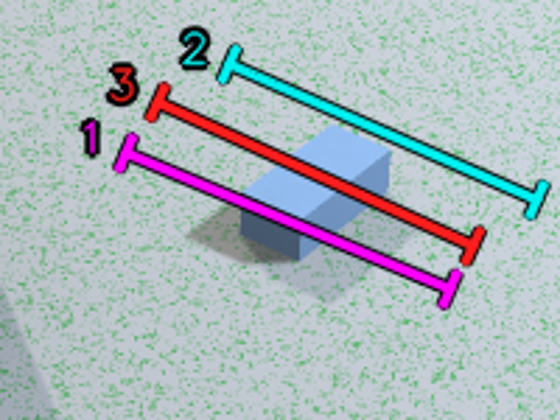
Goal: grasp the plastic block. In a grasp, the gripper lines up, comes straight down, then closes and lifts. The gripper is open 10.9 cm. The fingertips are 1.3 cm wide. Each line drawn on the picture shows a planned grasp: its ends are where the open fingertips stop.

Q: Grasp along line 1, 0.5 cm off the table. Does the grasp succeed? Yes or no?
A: Yes
